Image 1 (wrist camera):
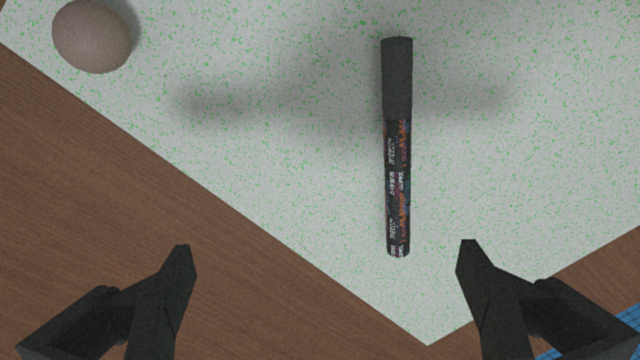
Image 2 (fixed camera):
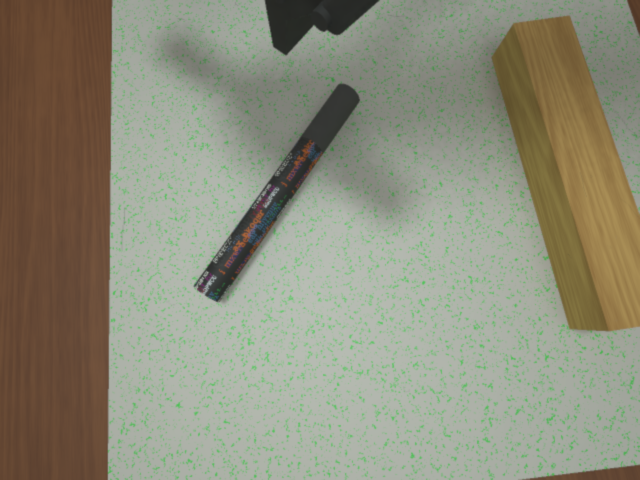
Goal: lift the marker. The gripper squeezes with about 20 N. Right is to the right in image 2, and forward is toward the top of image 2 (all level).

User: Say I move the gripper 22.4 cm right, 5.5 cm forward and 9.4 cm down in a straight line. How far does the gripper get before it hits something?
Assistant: All the way
